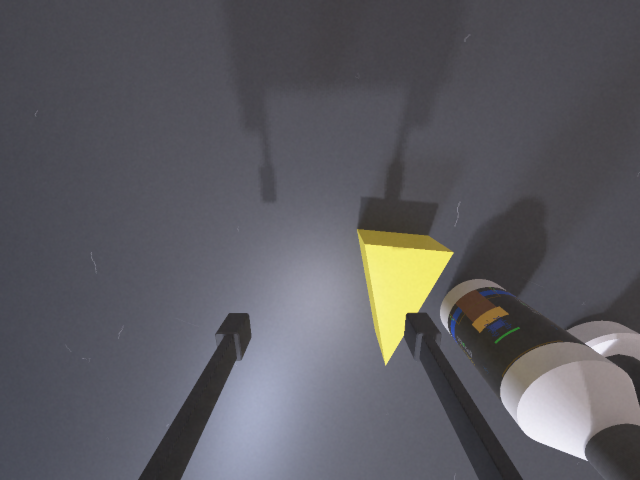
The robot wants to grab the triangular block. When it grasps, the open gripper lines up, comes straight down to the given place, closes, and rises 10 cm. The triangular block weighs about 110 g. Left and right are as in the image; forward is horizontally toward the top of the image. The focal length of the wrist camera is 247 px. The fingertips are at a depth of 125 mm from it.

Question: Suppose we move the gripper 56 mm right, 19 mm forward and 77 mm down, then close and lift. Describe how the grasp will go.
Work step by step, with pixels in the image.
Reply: Open fingertips: [348, 244] and [449, 243]
Their height above the table: 14 mm
Way in: clear.
The fingers overlap it by 28 mm from their tips.
Width at the pads: 58 mm
Once gripped, the pads press on it about 5° from head-on.
Weight: about 110 g
Center of mass: [392, 278], 29 mm horizontally from the middle of where it's gripped
The pads can hold that.
Answer: It's held firmly, and lifts cleanly.

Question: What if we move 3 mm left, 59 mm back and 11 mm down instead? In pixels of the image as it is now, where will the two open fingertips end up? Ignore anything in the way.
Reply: [257, 396] and [383, 396]

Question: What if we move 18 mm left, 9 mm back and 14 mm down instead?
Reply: [227, 323] and [363, 323]

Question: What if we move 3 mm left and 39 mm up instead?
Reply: [212, 392] and [431, 393]

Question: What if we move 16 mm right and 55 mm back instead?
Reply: [285, 408] and [423, 409]

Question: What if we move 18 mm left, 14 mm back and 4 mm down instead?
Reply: [221, 341] and [365, 341]

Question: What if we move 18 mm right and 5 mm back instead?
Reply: [286, 334] and [439, 334]

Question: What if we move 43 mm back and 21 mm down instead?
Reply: [265, 362] and [387, 362]
